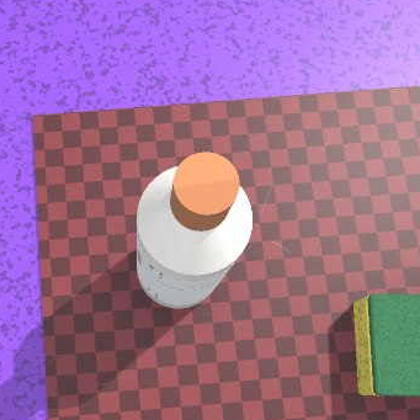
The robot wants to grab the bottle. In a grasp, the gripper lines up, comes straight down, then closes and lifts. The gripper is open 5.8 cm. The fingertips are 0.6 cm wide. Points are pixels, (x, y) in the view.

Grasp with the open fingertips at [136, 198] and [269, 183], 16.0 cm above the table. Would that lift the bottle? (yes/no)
yes
